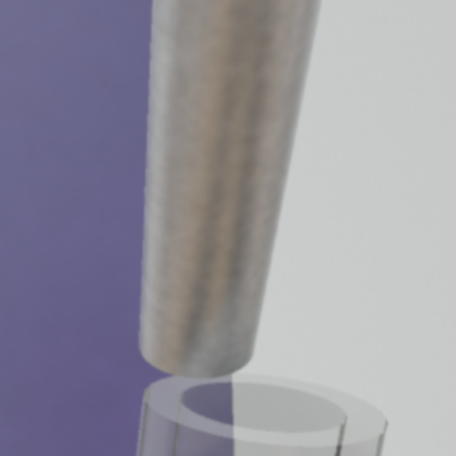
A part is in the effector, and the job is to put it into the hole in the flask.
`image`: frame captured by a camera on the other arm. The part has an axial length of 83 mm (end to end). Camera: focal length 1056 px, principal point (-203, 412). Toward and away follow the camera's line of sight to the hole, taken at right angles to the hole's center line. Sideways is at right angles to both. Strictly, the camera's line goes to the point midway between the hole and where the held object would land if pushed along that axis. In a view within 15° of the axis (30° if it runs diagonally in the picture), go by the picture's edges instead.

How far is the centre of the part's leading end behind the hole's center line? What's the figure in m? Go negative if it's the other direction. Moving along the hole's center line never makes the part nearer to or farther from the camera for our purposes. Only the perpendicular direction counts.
0.0012

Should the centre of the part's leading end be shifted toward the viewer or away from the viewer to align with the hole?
toward

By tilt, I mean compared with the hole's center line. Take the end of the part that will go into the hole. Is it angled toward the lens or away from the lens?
Away from the lens

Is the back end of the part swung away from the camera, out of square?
No

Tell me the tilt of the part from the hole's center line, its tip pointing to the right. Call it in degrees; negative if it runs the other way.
0
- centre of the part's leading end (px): (195, 345)
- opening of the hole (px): (261, 405)
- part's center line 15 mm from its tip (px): (217, 161)
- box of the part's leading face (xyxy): [139, 315, 254, 378]
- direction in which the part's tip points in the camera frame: [0.14, 0.77, 0.62]
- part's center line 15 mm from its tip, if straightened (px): (222, 139)
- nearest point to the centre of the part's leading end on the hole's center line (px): (268, 357)
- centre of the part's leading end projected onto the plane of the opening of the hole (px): (189, 392)
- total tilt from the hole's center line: 21 degrees
